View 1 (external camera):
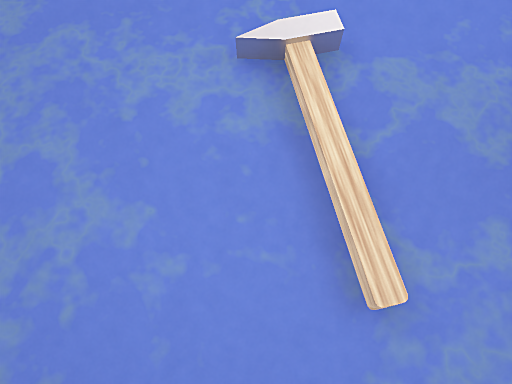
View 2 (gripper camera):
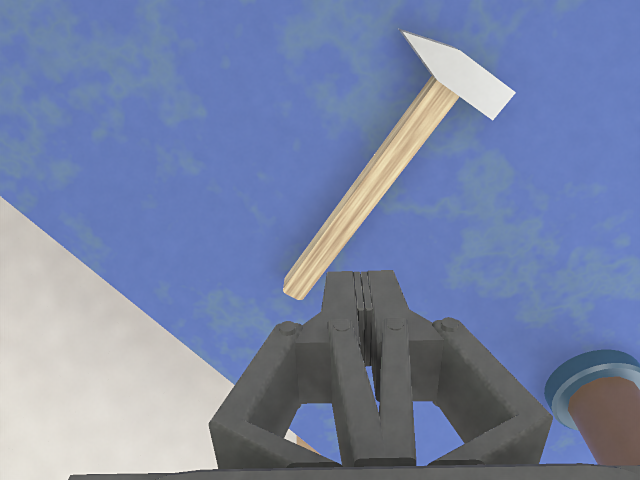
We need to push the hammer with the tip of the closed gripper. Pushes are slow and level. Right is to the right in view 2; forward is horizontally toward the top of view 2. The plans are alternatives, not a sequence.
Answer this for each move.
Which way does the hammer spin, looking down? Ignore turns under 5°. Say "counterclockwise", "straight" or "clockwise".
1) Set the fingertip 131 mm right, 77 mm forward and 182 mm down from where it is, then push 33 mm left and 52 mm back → clockwise
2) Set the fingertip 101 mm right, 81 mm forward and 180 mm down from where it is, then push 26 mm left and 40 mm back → straight
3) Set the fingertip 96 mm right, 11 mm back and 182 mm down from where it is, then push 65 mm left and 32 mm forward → clockwise
